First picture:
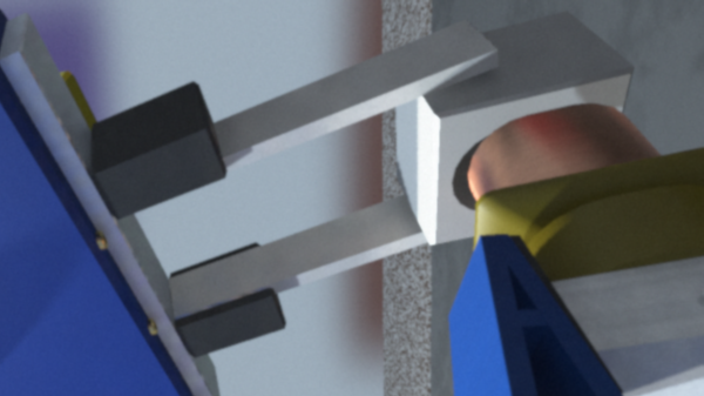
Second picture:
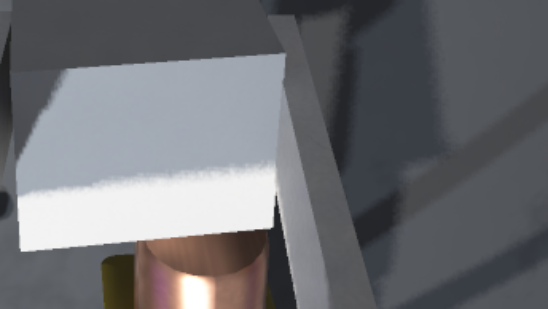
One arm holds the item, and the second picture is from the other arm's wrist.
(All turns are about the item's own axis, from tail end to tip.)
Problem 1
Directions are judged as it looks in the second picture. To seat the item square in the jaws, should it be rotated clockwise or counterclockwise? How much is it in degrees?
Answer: 14.9° counterclockwise

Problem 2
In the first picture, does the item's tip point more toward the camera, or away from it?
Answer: Away

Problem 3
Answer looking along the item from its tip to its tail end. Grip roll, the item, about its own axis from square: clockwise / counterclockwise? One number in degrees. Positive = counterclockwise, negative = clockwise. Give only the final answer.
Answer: -14.9

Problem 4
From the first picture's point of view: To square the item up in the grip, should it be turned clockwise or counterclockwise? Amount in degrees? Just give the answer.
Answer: 14.9° clockwise

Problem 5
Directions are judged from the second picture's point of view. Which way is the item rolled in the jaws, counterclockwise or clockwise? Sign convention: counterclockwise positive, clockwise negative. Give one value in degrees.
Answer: -14.9
